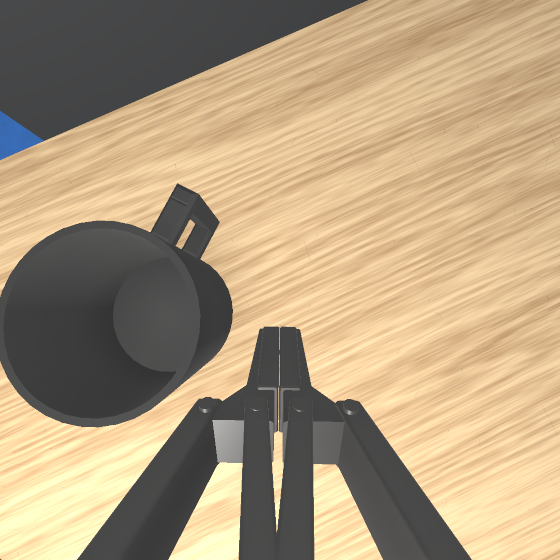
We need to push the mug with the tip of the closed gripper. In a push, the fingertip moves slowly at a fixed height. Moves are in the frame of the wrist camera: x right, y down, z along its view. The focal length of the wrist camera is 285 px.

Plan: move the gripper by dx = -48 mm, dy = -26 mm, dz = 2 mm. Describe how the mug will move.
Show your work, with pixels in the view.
The push goes from (279, 346) to (176, 289).
In the view, it goes mostly left.
The center of mass is at (154, 306). Projected to the push's height, it's at (118, 308).
The push's line passes above the center of mass.
Pushing left, above the center of mass, turns it counterclockwise.
Answer: It slides, and turns counterclockwise by about 5° (seen from above).

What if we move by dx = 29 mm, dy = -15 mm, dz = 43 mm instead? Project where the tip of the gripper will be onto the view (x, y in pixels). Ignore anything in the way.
(328, 305)

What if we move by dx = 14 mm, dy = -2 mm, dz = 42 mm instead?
(303, 326)

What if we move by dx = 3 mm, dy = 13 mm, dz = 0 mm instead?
(286, 375)

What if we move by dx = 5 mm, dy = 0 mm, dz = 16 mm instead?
(289, 339)

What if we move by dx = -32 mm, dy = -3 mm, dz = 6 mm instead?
(212, 337)

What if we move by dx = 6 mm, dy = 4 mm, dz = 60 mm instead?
(288, 331)

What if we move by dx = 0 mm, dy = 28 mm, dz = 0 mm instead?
(279, 408)

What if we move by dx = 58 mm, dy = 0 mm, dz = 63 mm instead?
(365, 325)
